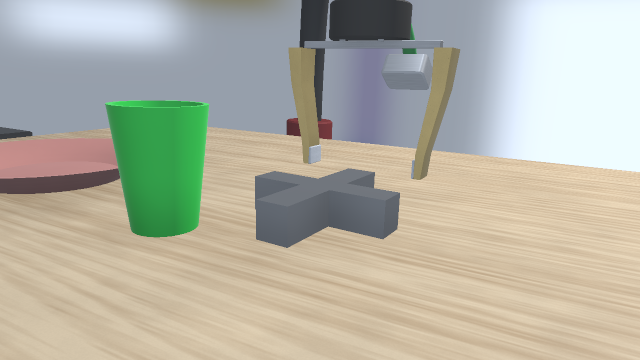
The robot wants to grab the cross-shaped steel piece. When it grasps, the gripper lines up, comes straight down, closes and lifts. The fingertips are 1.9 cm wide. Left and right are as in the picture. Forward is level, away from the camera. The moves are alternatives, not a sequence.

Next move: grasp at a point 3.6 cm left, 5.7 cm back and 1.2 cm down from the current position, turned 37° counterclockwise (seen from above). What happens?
It's held firmly, and lifts cleanly.

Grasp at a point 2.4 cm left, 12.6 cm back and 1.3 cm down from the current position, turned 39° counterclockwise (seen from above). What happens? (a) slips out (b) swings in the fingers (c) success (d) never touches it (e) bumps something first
d

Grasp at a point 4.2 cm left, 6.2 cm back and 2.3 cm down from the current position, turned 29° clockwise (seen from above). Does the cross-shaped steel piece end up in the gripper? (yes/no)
no
